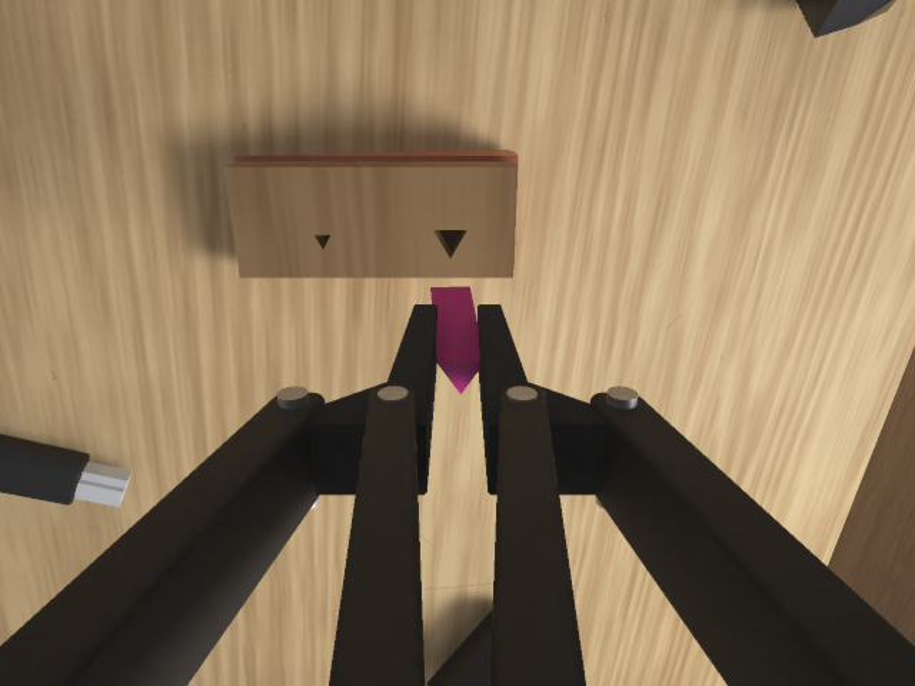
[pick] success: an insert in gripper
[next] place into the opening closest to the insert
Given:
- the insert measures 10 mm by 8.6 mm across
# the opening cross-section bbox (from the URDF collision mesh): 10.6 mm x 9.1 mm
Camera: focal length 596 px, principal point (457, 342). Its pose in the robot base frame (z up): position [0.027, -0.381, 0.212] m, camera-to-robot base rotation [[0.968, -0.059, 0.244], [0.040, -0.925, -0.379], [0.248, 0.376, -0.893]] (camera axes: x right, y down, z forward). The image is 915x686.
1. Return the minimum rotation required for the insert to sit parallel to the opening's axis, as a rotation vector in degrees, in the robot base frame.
[-12, -5, -3]
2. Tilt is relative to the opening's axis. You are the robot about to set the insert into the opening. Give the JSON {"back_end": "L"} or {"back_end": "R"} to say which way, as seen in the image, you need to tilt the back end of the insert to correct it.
{"back_end": "L"}
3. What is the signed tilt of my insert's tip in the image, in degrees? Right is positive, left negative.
-4.8°
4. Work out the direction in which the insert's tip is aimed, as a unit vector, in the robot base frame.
[0.15, 0.22, -0.96]
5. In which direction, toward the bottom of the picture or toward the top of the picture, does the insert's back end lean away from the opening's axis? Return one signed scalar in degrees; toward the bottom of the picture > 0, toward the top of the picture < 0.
12.2
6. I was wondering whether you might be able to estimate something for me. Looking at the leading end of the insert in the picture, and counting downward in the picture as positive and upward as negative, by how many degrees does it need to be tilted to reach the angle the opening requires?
+12.2°
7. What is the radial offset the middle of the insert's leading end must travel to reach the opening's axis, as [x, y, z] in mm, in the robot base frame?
[-0.6, 4.9, -0.1]
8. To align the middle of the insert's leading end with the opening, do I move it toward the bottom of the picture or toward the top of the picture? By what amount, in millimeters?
up, 5 mm
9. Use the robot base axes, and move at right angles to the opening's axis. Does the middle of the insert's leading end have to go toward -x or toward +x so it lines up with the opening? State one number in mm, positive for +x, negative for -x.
-1
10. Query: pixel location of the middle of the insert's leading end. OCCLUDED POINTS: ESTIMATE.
(450, 296)
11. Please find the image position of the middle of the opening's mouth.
(450, 240)
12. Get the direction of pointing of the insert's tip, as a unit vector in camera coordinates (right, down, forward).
[-0.08, -0.57, 0.82]
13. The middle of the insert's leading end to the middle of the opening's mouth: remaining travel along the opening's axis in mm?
Unclear from nearly end-on: probably 36 to 56 mm. A look from the side would help.
